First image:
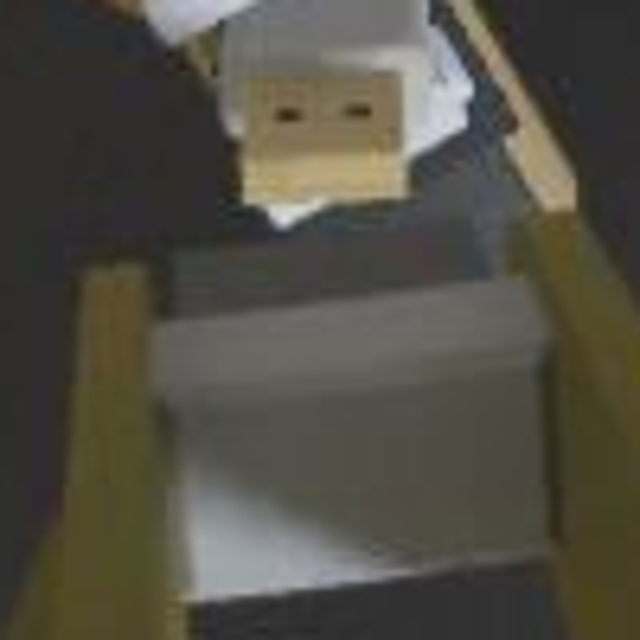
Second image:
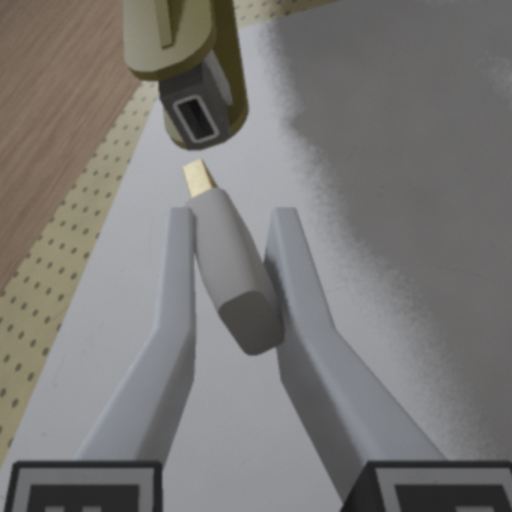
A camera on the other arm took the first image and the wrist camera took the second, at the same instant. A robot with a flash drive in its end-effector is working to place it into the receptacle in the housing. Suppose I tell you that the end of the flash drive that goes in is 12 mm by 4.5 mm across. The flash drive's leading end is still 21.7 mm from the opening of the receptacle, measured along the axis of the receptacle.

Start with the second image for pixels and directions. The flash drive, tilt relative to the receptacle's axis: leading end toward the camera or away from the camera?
away
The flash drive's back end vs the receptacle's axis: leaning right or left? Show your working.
Leading end at (203, 182)
30 mm back along its center line: (243, 297)
If it were straight, that would be at (218, 321)
The difference has a component of 27.6 px right
At about 6.25 px/mm, that's 27.6 / 6.25 = 4.4 mm
Its back end leans asin(4.4 / 30) = 8° that way, so its leading end points left
So: right
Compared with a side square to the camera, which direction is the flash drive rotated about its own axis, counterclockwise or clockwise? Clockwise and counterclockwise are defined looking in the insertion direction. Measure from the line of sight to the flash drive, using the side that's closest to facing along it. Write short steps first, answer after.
Across its leading end, its midline runs from (194, 187) to (213, 177)
Square to the camera, that would run from (193, 186) to (214, 179)
So it's rolled about 9° counterclockwise
So: counterclockwise
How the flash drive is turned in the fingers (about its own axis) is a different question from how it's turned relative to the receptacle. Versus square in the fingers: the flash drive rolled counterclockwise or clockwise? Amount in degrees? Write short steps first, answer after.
Across its leading end, its midline runs from (194, 187) to (213, 177)
Square in the fingers, that would run from (193, 183) to (214, 181)
So it's rolled about 26° counterclockwise
So: 26° counterclockwise
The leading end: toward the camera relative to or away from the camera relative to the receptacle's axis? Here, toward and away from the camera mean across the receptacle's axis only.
toward
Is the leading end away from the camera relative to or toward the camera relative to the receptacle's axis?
toward
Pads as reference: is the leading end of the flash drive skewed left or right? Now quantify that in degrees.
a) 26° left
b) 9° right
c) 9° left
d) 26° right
c
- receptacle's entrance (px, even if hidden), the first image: (329, 310)
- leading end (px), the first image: (324, 179)
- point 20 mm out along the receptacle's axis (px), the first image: (306, 198)
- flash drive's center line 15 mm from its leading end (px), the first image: (326, 78)
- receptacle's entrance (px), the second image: (196, 119)
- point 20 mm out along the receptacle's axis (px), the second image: (202, 182)
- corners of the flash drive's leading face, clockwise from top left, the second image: (181, 167), (201, 157), (225, 197), (206, 207)
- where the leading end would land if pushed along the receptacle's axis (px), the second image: (196, 114)
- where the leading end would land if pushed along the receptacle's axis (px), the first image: (351, 298)
